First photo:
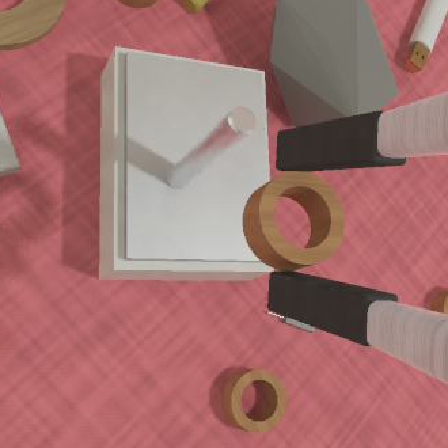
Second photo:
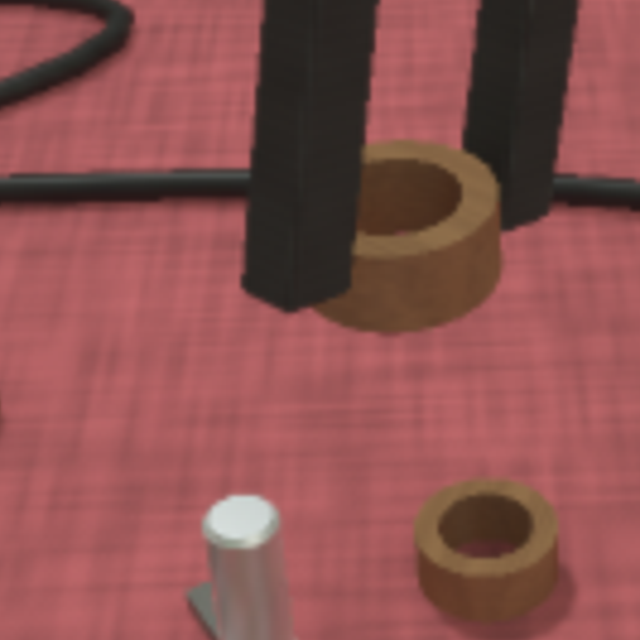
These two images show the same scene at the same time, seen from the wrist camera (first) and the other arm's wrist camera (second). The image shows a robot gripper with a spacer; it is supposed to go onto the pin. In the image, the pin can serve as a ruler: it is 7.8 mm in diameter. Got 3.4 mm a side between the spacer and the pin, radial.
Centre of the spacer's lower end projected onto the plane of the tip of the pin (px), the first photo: (265, 234)
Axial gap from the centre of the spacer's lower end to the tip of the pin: 10.4 mm
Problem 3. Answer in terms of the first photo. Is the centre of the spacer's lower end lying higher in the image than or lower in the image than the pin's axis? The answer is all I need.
Lower
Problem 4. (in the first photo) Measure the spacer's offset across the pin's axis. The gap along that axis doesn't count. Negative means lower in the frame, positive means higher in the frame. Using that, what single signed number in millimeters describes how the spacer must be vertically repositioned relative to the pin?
+29.8 mm
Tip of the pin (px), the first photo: (243, 119)
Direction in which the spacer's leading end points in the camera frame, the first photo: [-0.46, 0.23, 0.86]
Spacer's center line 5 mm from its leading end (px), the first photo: (293, 221)
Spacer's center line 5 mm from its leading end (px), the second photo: (396, 234)
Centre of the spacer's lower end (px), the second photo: (399, 273)
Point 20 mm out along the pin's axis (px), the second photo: (218, 357)
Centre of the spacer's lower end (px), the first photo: (284, 225)
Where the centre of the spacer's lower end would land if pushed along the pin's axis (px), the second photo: (405, 350)
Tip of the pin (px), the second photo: (240, 516)
